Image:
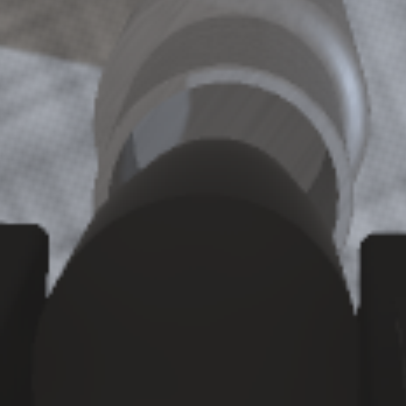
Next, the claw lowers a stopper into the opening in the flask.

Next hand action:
Move the stopper 0.7 mm right and 0.7 mm away from the camera. Then push it straight in.
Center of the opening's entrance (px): (224, 200)
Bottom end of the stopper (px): (212, 239)
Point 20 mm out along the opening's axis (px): (214, 289)
